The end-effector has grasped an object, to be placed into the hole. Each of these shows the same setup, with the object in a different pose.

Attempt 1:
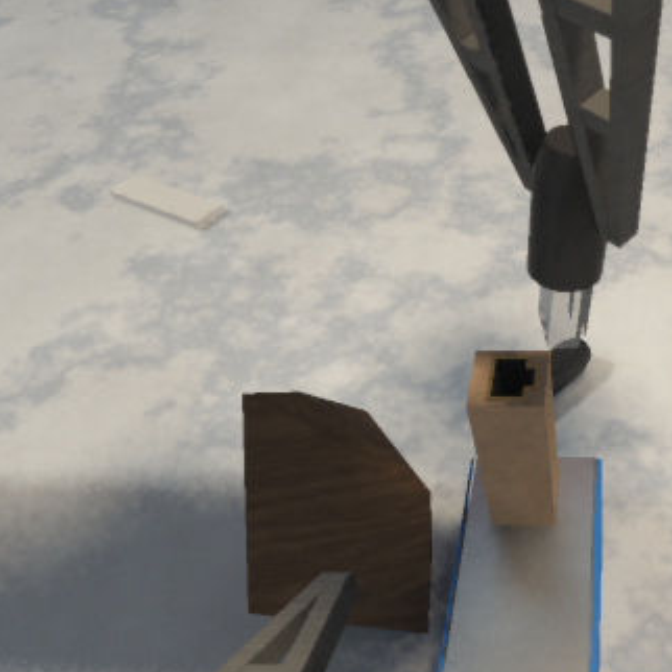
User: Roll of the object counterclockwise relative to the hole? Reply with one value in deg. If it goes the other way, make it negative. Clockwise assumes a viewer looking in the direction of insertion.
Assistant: 14

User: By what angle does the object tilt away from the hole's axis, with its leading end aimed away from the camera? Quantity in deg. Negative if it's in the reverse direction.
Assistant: 1
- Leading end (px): [558, 329]
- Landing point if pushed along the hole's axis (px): [561, 375]

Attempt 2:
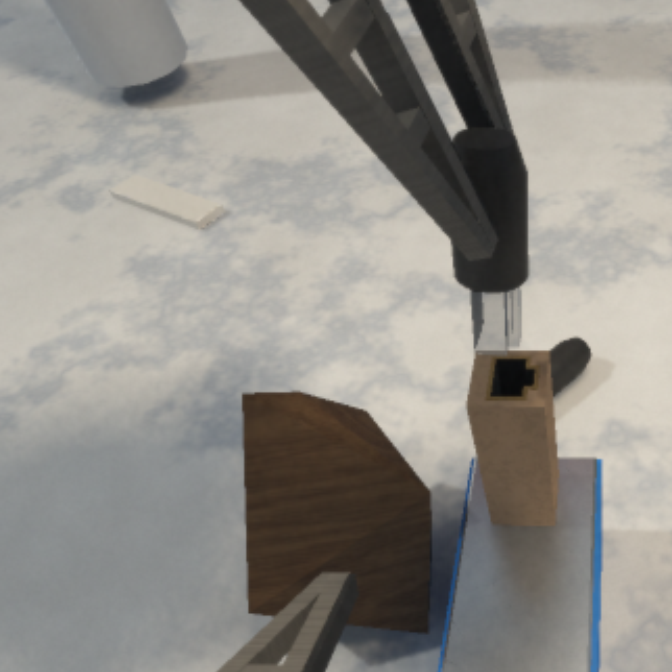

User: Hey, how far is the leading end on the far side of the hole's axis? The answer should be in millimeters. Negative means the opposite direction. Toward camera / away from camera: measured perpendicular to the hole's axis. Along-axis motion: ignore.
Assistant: -0.2

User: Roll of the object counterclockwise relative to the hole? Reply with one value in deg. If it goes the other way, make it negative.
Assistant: -2

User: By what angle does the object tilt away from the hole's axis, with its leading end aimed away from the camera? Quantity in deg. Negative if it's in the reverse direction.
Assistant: -7
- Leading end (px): [494, 340]
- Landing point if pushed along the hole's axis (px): [500, 379]

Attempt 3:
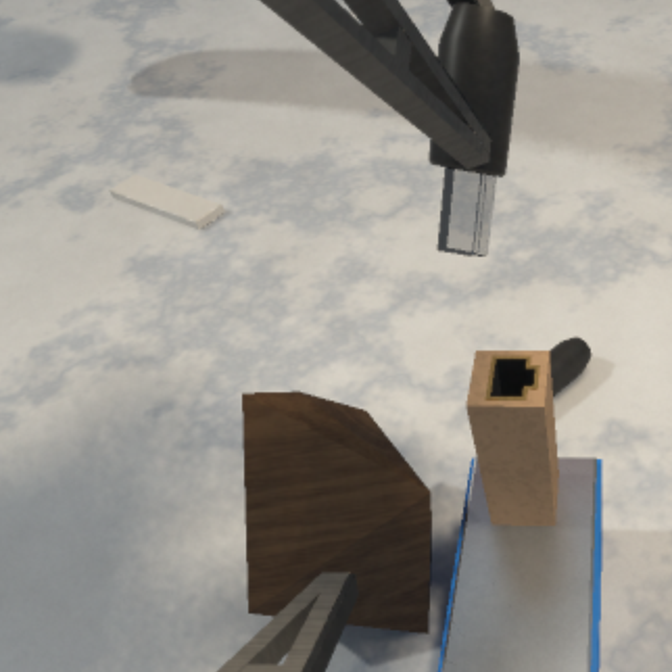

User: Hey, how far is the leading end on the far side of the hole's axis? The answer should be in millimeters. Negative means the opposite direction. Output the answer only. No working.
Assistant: 6.7

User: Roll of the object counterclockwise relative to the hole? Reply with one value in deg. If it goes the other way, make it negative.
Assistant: 0

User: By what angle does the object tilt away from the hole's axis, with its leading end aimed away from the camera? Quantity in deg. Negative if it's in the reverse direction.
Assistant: -30
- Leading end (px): [458, 251]
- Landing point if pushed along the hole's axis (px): [478, 361]

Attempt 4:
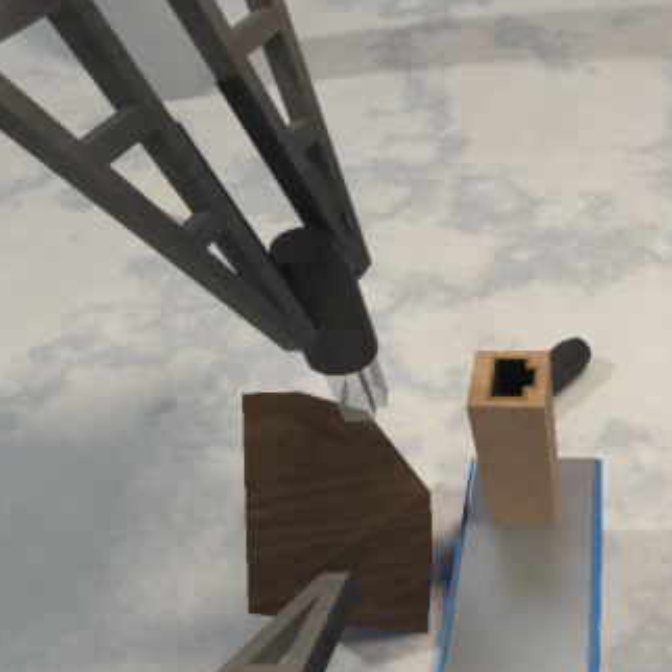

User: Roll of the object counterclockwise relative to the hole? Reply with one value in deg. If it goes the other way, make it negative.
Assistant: 7

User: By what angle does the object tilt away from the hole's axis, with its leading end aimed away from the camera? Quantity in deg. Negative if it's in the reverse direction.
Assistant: 3
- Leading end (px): [362, 401]
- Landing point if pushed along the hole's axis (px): [363, 402]

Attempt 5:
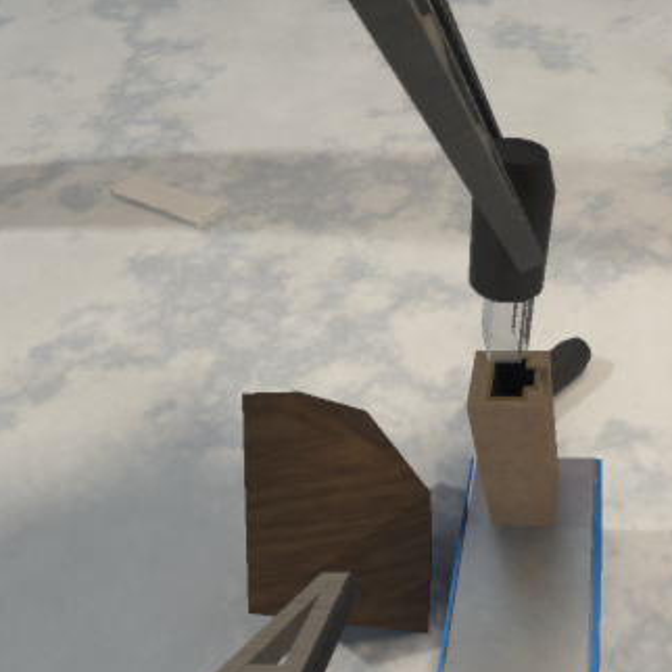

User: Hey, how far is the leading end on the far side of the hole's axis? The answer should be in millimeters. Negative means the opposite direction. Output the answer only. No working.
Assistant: -1.8

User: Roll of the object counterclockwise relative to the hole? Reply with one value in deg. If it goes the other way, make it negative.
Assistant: 14

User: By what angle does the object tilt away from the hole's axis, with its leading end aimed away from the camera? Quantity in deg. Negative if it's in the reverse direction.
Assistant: -4
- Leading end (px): [500, 345]
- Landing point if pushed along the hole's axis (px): [506, 383]

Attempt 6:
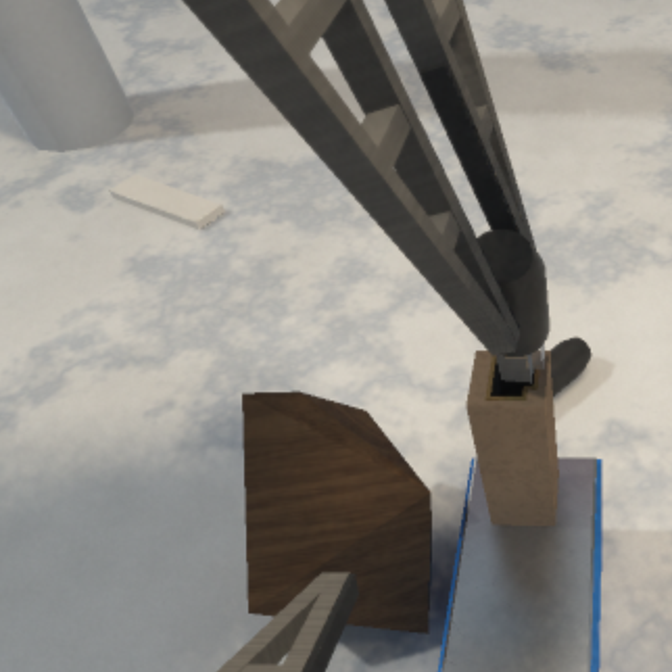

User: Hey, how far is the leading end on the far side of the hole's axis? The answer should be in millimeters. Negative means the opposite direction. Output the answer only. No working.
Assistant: 1.4

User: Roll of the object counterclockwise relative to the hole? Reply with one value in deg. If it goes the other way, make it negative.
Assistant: -3

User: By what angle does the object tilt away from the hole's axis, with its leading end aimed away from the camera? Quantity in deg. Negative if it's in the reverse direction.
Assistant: 23
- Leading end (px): [519, 357]
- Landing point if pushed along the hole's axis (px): [521, 371]

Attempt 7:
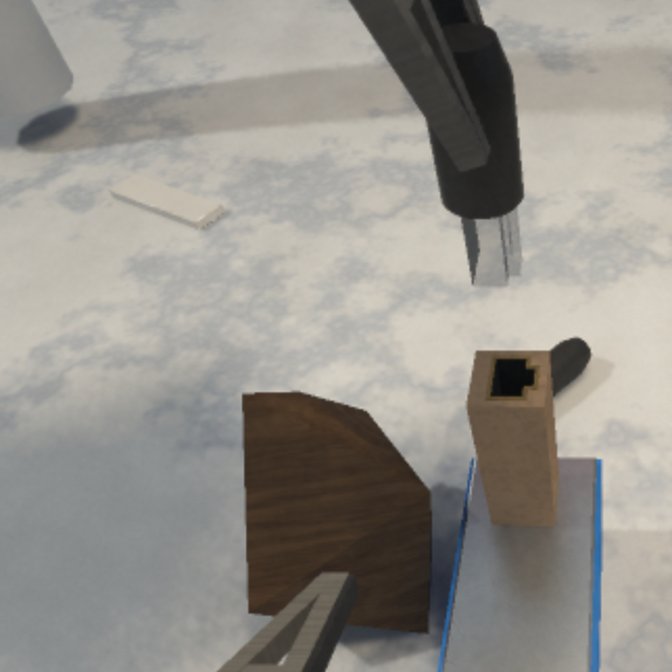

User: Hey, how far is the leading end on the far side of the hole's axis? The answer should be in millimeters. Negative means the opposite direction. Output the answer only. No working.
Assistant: 0.0

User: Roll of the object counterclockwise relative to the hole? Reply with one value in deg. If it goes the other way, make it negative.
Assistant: 0

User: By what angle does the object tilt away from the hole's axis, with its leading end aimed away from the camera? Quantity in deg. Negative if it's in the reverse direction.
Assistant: 0
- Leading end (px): [493, 269]
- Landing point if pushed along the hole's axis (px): [508, 377]

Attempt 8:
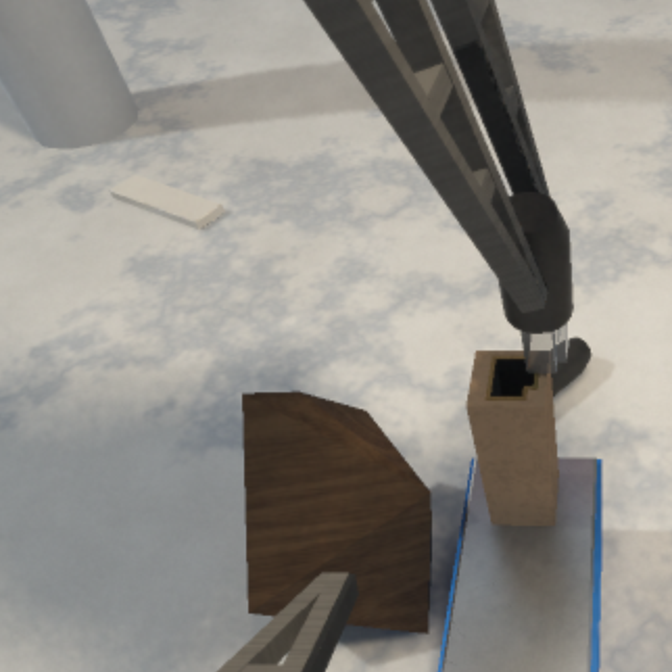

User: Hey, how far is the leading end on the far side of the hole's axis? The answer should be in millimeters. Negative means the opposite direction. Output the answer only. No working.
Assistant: 5.5

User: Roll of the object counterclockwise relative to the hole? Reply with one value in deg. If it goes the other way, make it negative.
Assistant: -2

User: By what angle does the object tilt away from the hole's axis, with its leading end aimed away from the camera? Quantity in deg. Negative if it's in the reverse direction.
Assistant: 10
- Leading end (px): [543, 352]
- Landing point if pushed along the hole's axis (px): [544, 356]
